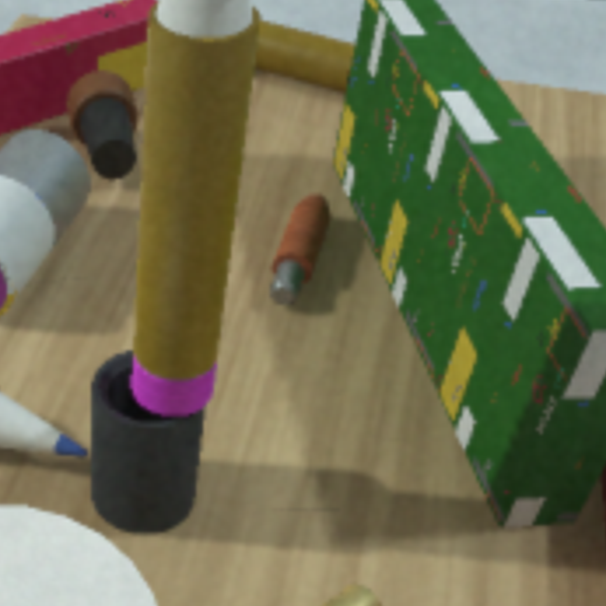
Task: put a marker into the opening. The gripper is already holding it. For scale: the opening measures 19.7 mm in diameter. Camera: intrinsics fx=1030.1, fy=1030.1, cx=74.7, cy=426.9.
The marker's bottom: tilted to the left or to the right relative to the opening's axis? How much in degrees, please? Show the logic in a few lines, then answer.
Bottom at [172, 389]
50 mm back along its center line: [187, 207]
If it were straight, that would be at [187, 205]
The difference has a component of 0.7 px to the right
At about 5.11 px/mm, that's 0.7 / 5.11 = 0.1 mm
Its upper end leans asin(0.1 / 50) = 0° that way
Final answer: 0 degrees
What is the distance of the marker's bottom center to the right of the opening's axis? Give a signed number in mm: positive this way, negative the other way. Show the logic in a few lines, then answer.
Bottom at [172, 389], opening at [149, 386]
Gap along the axis ≈ 1.4 mm
Pushed straight in, it lands at [171, 393]
Its miss has a component of 23.1 px to the right
Scale that way ≈ 4.3 px/mm
Offset = 23.1 / 4.3 = 5.4 mm
Final answer: 5.4
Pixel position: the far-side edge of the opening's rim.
[151, 358]
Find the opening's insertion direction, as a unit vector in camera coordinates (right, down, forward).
[0.01, 0.70, 0.71]
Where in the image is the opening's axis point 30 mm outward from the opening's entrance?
[155, 284]
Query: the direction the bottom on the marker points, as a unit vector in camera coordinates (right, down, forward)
[0.01, 0.69, 0.73]
